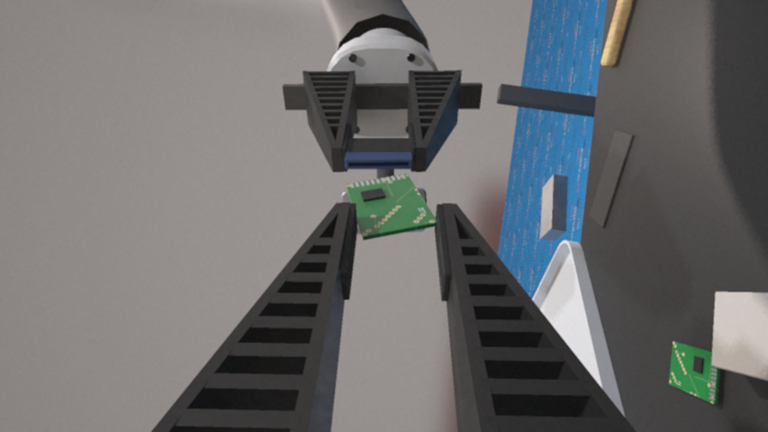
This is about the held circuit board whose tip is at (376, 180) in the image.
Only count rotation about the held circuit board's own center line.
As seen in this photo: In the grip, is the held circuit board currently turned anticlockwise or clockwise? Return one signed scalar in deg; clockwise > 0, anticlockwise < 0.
-4
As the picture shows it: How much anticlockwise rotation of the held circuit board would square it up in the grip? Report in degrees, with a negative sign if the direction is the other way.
-4
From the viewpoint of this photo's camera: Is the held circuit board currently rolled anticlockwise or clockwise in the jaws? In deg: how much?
4 degrees anticlockwise
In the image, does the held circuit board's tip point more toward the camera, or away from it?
Away
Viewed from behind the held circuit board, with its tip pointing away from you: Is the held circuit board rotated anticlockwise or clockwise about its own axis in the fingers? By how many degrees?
4 degrees anticlockwise
